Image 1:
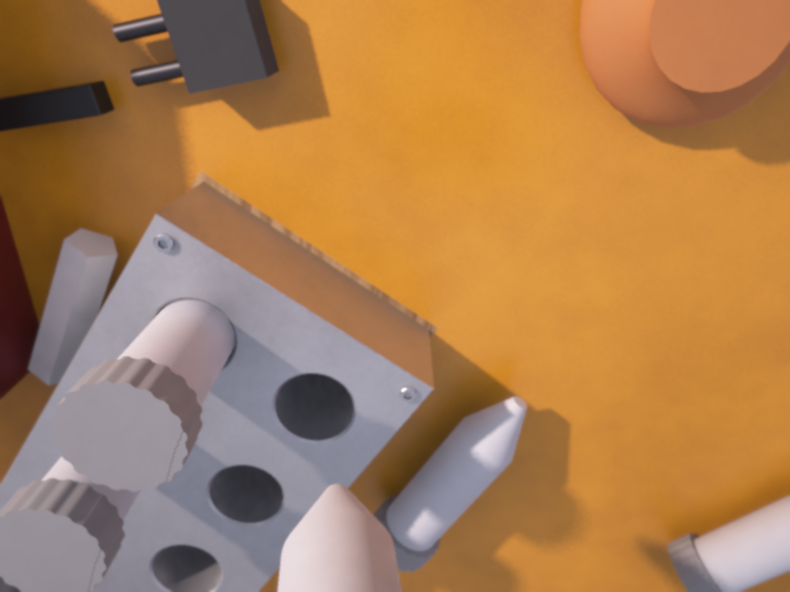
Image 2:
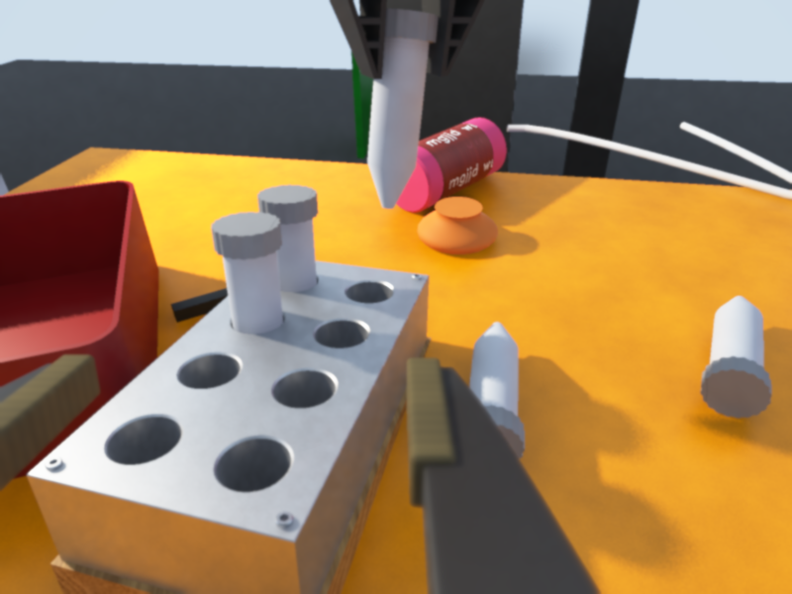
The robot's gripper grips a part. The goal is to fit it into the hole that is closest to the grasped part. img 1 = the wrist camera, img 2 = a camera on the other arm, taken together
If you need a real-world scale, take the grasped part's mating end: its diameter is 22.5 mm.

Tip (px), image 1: [336, 494]
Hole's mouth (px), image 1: [314, 409]
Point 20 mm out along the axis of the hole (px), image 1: [303, 451]
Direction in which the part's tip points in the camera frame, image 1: [-0.12, -0.31, 0.94]
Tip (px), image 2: [387, 207]
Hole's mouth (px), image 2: [369, 291]
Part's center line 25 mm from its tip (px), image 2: [392, 154]
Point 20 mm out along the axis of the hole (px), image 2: [368, 254]
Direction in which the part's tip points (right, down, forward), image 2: [-0.09, 0.93, 0.37]
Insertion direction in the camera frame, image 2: [-0.01, 0.88, 0.48]
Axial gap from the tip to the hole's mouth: 41.2 mm
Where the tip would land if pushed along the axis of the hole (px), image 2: [387, 284]
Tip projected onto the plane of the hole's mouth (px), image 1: [351, 397]
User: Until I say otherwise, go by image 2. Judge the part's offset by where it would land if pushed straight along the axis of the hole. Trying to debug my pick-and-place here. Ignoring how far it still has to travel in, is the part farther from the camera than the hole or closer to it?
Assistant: Farther
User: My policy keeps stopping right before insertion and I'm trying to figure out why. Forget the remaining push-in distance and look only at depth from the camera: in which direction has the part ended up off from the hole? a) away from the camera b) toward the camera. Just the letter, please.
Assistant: a
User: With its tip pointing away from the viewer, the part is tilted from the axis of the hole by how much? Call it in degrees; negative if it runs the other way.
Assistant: -7
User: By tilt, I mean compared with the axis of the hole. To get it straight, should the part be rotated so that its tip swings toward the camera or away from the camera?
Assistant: Away from the camera
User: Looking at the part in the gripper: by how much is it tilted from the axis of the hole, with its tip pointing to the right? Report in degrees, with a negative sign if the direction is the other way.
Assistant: -5
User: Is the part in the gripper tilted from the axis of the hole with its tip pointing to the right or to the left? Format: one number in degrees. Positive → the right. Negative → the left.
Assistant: -5
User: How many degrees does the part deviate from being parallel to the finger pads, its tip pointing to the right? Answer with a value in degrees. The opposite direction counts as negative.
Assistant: -7
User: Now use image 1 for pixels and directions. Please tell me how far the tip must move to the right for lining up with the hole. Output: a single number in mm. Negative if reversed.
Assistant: -10.0
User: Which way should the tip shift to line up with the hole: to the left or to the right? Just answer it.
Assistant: Left
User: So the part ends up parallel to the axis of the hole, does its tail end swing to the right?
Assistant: No
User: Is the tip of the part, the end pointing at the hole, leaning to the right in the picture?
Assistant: No
